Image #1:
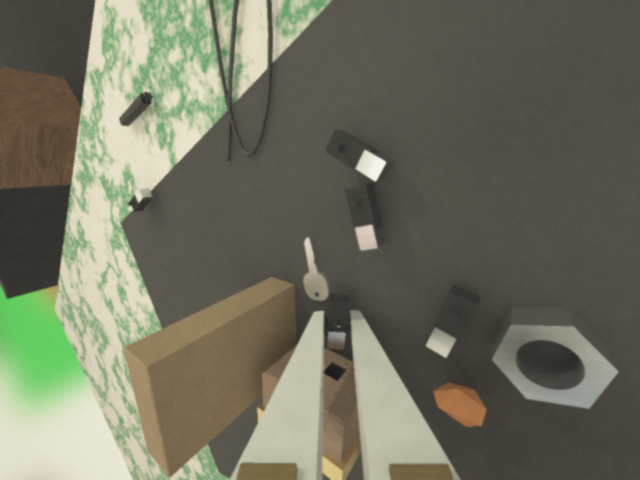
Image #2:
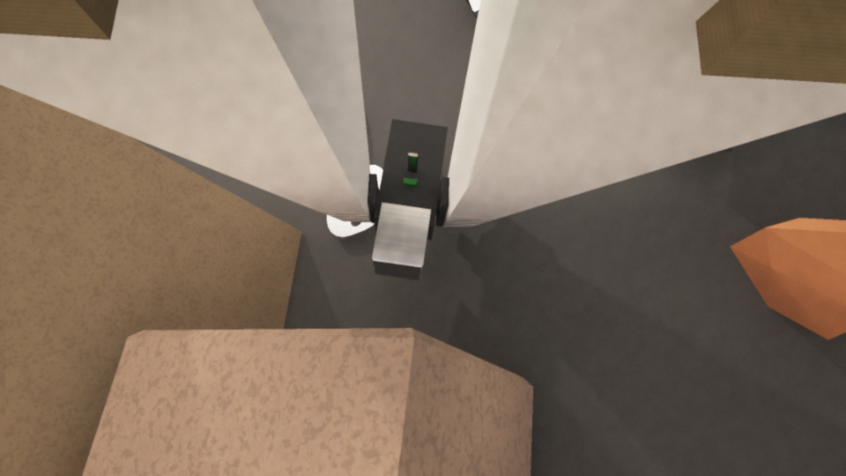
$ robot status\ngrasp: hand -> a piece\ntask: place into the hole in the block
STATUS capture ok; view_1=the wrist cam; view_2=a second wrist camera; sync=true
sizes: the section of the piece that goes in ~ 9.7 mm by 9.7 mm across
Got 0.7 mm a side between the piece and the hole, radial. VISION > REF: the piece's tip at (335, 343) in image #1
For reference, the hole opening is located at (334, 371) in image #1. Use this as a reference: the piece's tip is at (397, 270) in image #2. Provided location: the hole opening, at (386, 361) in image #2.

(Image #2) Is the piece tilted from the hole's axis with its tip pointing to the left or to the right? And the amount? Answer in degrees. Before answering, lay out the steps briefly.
Tip at (397, 270)
30 mm back along its center line: (418, 140)
If it were straight, that would be at (415, 140)
The difference has a component of 2.9 px to the right
At about 4.58 px/mm, that's 2.9 / 4.58 = 0.6 mm
Its rear end leans asin(0.6 / 30) = 1° that way, so its tip points to the left
So: 1 degree left
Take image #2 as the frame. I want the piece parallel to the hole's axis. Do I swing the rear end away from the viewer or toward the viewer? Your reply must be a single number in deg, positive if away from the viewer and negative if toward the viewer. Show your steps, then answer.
Tip at (397, 270)
30 mm back along its center line: (418, 140)
If it were straight, that would be at (415, 140)
The difference has a component of 1.1 px toward the viewer
At about 2.46 px/mm, that's 1.1 / 2.46 = 0.4 mm
Its rear end leans asin(0.4 / 30) = 1° that way, so its tip points away from the viewer
So: +1
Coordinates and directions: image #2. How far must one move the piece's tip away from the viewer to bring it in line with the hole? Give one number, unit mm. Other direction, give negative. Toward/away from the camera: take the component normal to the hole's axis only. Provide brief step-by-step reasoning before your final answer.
Image #2: tip at (397, 270), hole at (386, 361)
Image #1: tip at (335, 343), hole at (334, 371)
Let g be the gap along the axis, d the offset away from image #2's camera, and s the offset to the right in image #2
s ≈ -0.3 mm
In image #2 it looks 17.4 mm out along the axis: 0.99 g - 0.13 d = 17.4
In image #1 it looks 14.9 mm out along the axis: 0.73 g + 0.68 d + 0.07 s = 14.9
Solving: g = 17.9 mm, d = 2.7 mm
So: -2.7
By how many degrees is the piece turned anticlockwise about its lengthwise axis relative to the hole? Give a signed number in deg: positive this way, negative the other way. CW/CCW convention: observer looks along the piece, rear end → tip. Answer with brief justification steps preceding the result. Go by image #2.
Across its tip, its midline runs from (373, 267) to (420, 274)
Matched to the hole, that would run from (378, 271) to (417, 270)
So it's rolled about 33° anticlockwise
So: +33
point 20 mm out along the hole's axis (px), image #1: (336, 343)
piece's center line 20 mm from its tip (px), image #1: (337, 315)
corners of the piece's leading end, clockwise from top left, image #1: (327, 338), (342, 339), (343, 349), (327, 348)
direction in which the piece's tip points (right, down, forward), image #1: [-0.06, 0.95, 0.32]
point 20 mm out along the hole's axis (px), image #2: (400, 256)
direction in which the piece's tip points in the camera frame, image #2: [-0.13, 0.93, -0.36]
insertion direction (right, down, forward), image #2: [-0.11, 0.92, -0.37]
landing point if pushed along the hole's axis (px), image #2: (384, 362)
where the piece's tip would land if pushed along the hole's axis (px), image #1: (333, 367)
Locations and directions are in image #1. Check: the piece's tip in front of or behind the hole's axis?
behind
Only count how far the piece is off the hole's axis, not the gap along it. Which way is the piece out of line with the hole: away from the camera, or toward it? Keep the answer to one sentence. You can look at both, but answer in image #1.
It is out of line away from the camera.
